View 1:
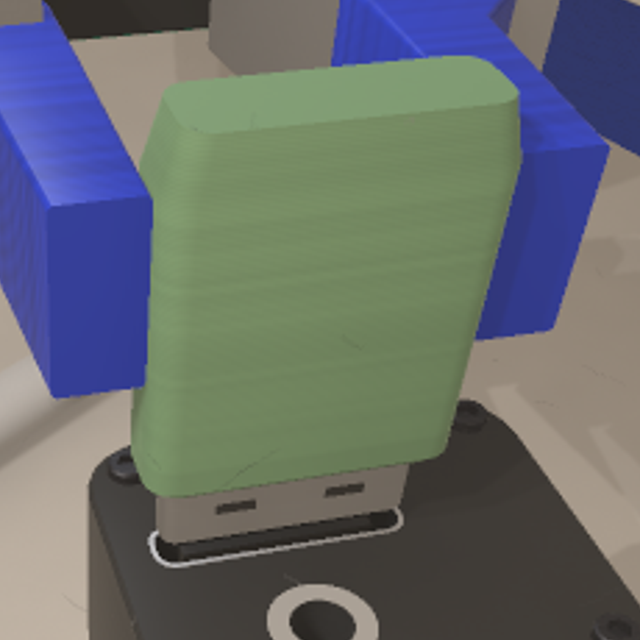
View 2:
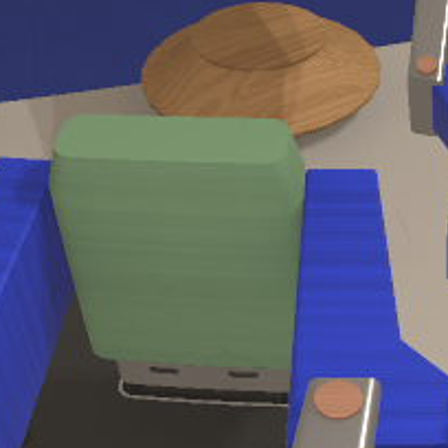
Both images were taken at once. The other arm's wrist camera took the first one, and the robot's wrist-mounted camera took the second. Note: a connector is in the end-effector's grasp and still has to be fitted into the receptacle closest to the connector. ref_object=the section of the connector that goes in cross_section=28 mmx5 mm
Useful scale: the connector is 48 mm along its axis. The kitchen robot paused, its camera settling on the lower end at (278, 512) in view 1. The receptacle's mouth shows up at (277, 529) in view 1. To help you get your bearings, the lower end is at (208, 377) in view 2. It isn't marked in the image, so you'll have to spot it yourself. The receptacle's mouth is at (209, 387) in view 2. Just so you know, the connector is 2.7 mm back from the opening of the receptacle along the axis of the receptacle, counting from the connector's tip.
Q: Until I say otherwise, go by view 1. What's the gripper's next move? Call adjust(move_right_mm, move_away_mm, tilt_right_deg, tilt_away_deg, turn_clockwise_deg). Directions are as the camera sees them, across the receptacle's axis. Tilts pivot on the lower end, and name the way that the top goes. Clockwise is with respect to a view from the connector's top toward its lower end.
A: adjust(0.1, 0.1, 0, 0, 0)
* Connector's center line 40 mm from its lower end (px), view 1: (328, 176)
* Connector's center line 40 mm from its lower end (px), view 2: (177, 184)
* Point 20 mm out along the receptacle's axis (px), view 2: (195, 303)
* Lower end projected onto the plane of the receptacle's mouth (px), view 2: (210, 387)
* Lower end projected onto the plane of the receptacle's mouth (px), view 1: (276, 530)
